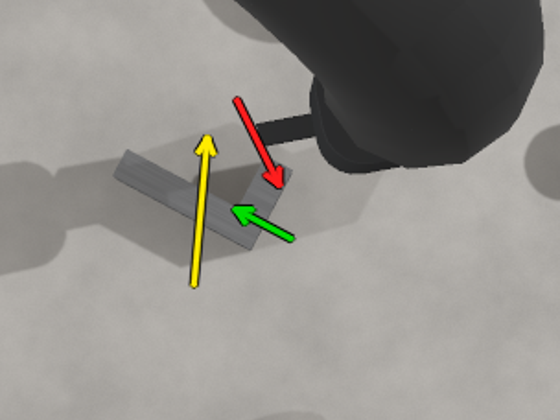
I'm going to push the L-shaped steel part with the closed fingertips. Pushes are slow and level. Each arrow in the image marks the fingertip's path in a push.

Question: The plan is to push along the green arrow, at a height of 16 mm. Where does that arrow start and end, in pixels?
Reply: From (291, 238) to (235, 209)

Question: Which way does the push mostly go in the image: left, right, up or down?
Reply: left

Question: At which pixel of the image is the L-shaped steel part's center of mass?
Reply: (210, 198)

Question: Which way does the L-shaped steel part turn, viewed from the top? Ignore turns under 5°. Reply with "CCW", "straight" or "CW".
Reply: straight
